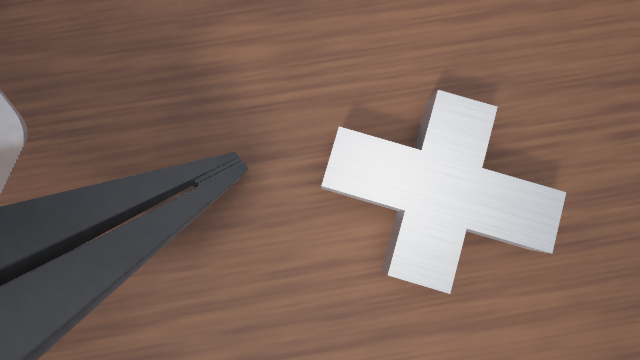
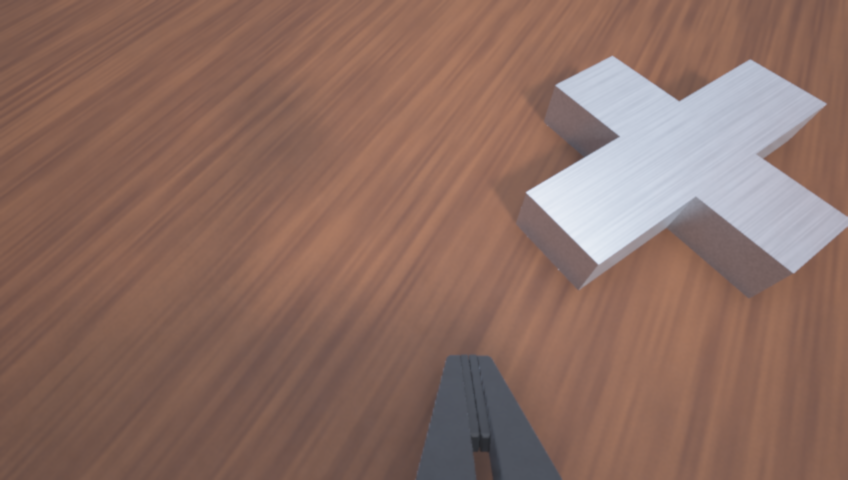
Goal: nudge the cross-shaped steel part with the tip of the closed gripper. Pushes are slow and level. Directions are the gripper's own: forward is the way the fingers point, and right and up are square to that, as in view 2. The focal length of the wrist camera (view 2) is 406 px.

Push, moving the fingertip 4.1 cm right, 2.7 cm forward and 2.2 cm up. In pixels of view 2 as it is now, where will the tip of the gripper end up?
(600, 246)

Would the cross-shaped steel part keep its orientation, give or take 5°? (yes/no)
yes
